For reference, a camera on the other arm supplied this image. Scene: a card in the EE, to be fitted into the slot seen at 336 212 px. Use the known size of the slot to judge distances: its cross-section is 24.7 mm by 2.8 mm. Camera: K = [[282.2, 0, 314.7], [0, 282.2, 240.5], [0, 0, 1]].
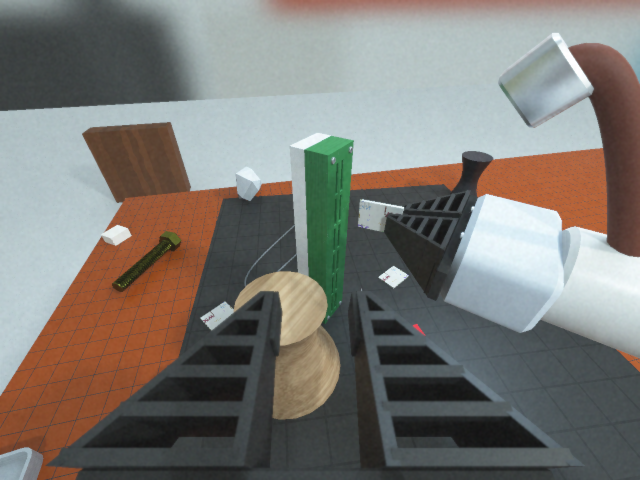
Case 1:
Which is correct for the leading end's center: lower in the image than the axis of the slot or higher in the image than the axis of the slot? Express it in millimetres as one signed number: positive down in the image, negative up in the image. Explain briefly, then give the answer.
Leading end at (359, 213), slot at (336, 212)
Gap along the axis ≈ 20.7 mm
Pushed straight in, it lands at (336, 205)
Its miss has a component of 6.3 px up in the image
Scale that way ≈ 1.24 px/mm
Offset = 6.3 / 1.24 = 5.1 mm
Final answer: -5.1
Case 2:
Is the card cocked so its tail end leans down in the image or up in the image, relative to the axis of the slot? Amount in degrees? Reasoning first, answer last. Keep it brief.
Leading end at (359, 213)
20 mm back along its center line: (384, 218)
If it were straight, that would be at (383, 221)
The difference has a component of 3.3 px up in the image
At about 1.35 px/mm, that's 3.3 / 1.35 = 2.4 mm
Its tail end leans asin(2.4 / 20) = 7° that way, so its leading end points down in the image
Final answer: Up, 7°
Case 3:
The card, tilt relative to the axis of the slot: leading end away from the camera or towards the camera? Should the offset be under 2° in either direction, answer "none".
Towards
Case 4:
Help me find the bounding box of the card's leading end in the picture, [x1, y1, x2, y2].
[357, 199, 360, 226]
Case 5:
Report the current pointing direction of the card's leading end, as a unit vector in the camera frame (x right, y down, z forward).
[-0.92, -0.23, 0.33]
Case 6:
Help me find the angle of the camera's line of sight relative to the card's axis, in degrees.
78°
